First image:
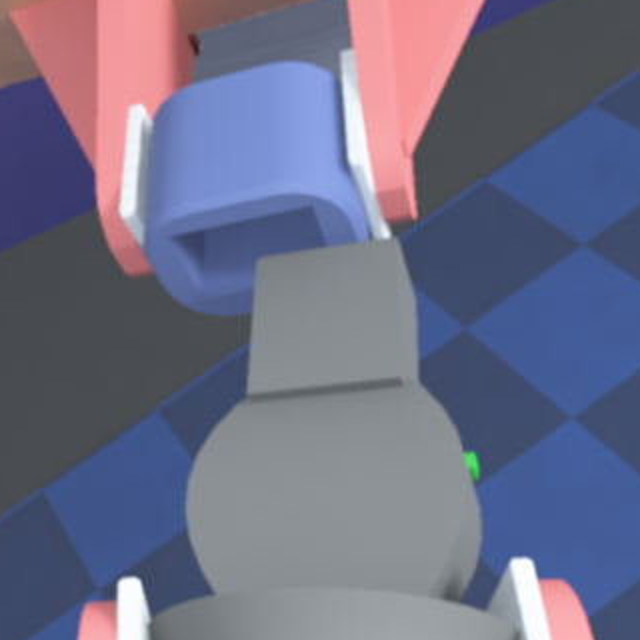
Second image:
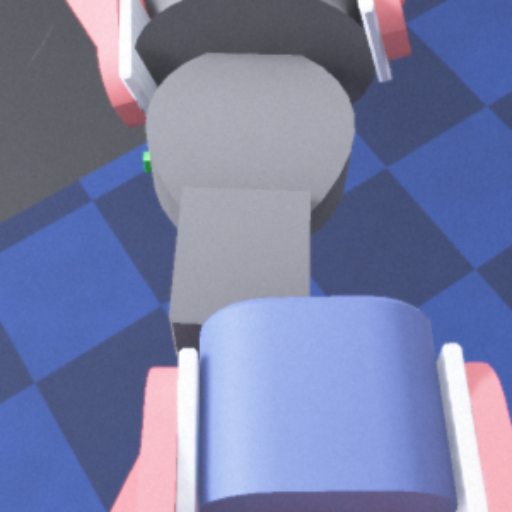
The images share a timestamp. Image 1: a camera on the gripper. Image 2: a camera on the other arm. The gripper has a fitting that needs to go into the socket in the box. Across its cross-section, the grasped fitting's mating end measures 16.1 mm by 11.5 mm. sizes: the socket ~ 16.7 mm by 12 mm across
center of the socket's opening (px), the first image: (254, 254)
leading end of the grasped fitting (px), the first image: (337, 276)
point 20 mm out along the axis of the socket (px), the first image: (255, 402)
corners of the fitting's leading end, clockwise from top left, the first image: (261, 257), (394, 236), (411, 294), (286, 311)
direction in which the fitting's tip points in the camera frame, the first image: [0.09, -0.85, 0.52]
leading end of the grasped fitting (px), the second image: (239, 344)
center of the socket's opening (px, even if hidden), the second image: (312, 331)
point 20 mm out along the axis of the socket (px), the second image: (302, 184)
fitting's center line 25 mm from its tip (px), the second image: (248, 172)
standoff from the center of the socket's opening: 0.9 mm
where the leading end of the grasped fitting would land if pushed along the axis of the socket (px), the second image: (239, 352)
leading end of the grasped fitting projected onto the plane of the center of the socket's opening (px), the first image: (337, 269)
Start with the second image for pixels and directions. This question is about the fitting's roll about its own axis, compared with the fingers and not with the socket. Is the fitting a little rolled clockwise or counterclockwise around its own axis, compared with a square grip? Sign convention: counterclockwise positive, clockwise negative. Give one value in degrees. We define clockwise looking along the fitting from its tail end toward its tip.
17
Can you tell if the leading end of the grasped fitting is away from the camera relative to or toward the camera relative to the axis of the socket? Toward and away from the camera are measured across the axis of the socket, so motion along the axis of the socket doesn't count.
away
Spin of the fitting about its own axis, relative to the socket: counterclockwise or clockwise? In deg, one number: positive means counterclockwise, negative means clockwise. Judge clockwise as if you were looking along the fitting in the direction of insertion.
1
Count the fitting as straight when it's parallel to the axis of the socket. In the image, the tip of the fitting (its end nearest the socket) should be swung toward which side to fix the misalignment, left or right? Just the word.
right
